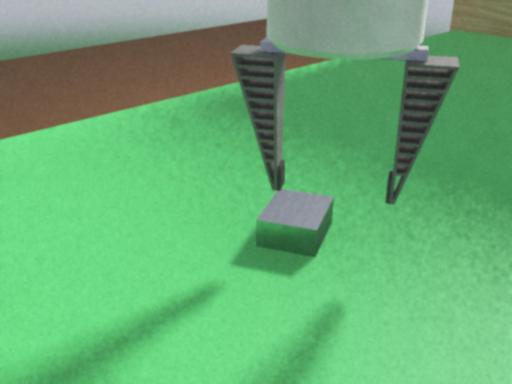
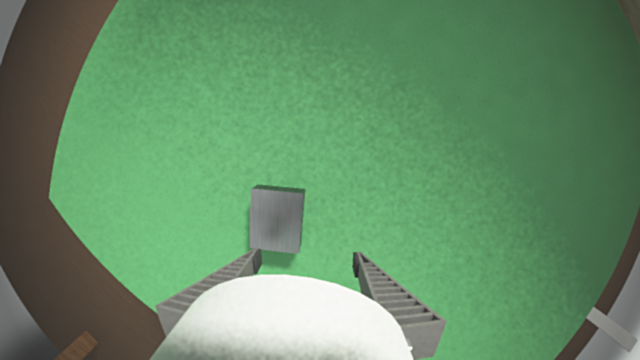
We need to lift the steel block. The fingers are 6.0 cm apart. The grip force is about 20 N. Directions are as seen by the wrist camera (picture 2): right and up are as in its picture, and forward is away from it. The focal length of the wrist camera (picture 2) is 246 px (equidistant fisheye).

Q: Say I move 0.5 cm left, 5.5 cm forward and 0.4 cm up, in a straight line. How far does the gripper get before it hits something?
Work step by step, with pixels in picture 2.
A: Path of the gripper's tip: (306, 258) to (304, 234)
Height above the table: 4.1 cm to -1.4 cm
After 2.2 cm, a finger hits the steel block at (265, 249).
Answer: About 2.2 cm

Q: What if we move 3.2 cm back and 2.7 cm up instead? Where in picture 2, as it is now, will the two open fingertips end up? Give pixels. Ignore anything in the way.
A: (246, 225) and (361, 229)

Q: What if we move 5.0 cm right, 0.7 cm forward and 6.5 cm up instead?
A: (337, 158) and (422, 161)

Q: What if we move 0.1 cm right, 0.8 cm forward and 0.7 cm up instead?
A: (265, 242) and (352, 245)

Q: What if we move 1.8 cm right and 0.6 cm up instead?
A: (288, 248) and (379, 249)

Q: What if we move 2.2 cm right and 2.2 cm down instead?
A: (294, 287) and (382, 287)

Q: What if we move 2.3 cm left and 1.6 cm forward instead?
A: (237, 248) and (317, 252)

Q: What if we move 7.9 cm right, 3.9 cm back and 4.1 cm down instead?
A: (390, 339) and (476, 324)

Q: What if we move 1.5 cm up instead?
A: (261, 235) and (353, 237)
